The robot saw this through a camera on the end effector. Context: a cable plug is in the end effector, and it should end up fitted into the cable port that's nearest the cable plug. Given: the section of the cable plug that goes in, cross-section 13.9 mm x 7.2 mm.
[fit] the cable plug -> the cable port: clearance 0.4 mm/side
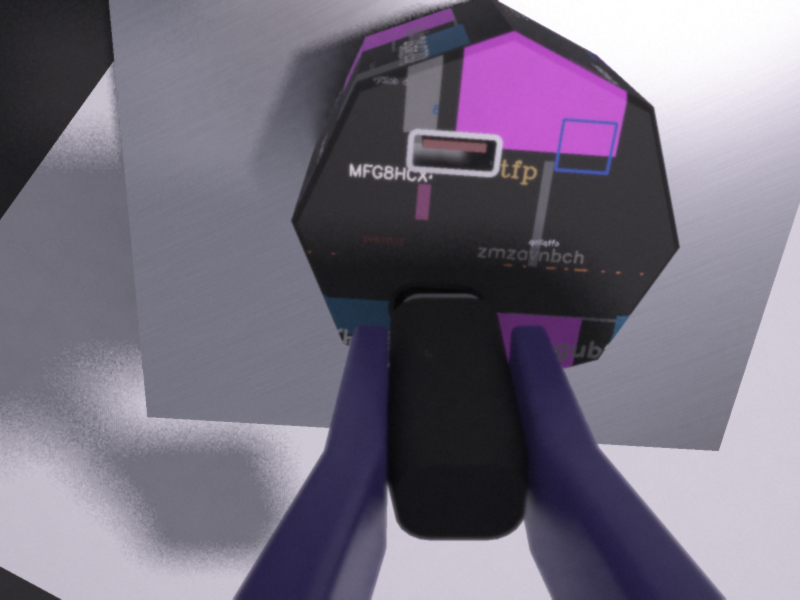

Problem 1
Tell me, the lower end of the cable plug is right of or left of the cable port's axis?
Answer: Right
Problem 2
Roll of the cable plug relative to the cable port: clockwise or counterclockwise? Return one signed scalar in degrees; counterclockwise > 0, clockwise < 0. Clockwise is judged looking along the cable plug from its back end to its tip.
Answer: 4
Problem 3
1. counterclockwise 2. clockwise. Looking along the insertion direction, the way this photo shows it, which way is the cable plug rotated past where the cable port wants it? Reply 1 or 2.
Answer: 1
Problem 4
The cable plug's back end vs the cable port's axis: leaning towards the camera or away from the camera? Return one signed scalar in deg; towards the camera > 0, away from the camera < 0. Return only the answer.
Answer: 0
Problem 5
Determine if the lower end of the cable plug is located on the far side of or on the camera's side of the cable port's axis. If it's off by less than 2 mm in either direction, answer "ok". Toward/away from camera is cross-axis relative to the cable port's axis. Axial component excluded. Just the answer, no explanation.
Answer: ok
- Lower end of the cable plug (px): (442, 312)
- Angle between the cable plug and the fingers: 0 degrees
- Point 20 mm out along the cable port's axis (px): (442, 375)
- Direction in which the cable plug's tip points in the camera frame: [0.00, -0.47, 0.88]
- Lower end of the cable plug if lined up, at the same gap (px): (437, 312)
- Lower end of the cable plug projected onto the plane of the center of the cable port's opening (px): (442, 309)
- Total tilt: 0 degrees
